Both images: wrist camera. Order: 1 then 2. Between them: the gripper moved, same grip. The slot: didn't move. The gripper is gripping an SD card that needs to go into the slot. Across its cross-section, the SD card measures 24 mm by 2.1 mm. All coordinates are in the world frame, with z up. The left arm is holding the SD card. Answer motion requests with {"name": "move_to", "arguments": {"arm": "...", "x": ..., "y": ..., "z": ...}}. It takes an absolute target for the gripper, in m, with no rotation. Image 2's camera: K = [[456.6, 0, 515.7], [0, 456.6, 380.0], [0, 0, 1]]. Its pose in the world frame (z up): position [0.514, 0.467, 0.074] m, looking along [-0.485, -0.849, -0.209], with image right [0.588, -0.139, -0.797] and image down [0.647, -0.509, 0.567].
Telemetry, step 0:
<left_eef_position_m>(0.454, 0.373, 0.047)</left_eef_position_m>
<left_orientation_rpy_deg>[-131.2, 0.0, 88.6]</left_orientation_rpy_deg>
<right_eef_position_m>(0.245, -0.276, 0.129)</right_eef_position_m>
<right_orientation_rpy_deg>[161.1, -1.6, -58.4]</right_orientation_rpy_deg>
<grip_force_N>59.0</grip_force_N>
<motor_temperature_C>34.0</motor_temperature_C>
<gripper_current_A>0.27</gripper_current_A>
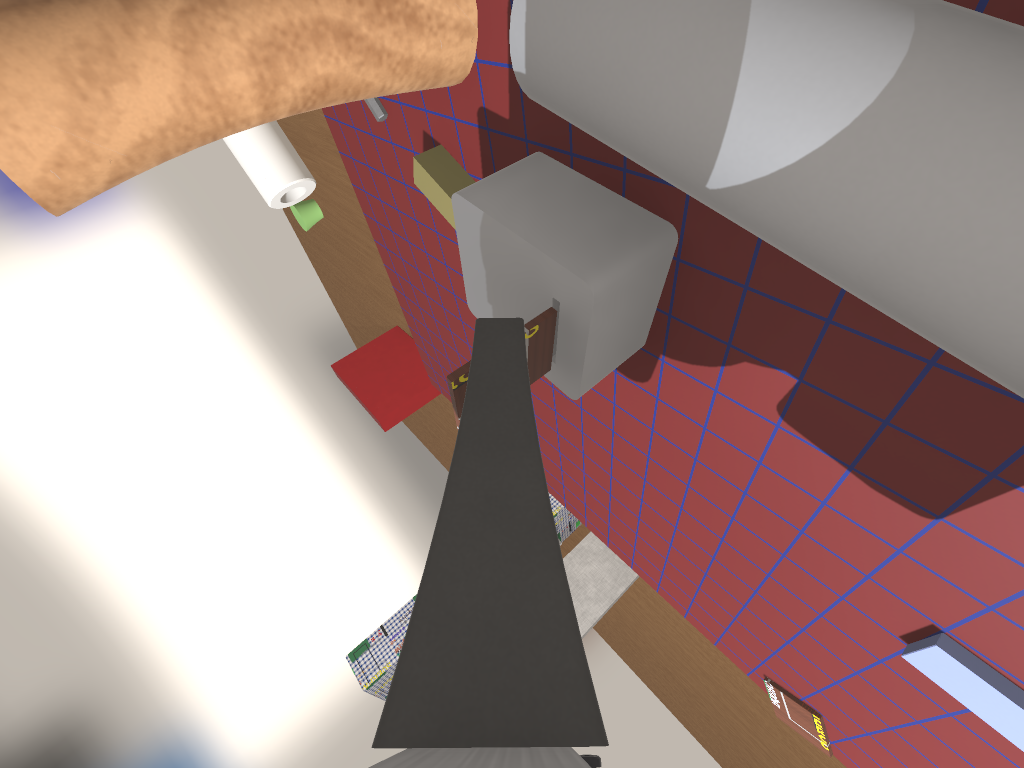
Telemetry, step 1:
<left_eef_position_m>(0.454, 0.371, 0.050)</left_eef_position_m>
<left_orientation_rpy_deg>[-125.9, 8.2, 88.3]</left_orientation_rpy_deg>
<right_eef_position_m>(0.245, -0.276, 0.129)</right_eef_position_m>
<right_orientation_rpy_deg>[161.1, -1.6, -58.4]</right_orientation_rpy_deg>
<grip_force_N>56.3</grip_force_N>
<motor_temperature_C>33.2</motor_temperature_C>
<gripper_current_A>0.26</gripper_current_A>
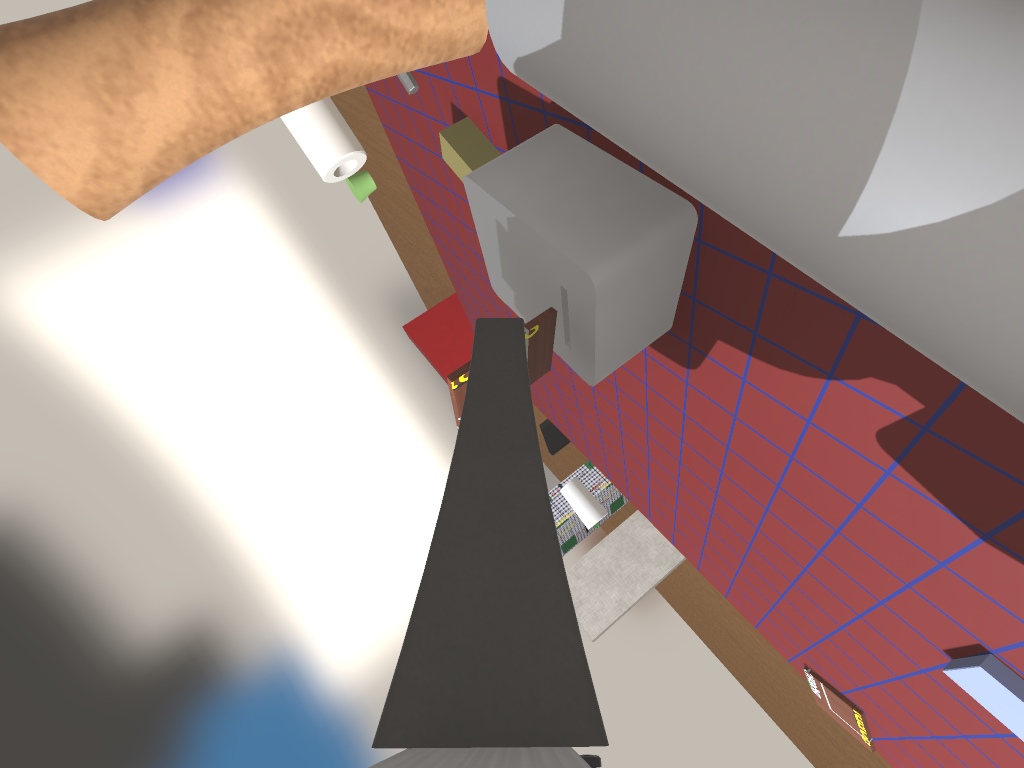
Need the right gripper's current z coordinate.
0.129 m
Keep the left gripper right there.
{"name": "move_to", "arguments": {"arm": "left", "x": 0.454, "y": 0.371, "z": 0.050}}
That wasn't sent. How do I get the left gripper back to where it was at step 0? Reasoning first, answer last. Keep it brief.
Now at (0.454, 0.371, 0.050)
Move by (0.000, 0.002, -0.003)
x: 0.454 + 0.000 = 0.454
y: 0.371 + 0.002 = 0.373
z: 0.050 - 0.003 = 0.047
So: {"name": "move_to", "arguments": {"arm": "left", "x": 0.454, "y": 0.373, "z": 0.047}}
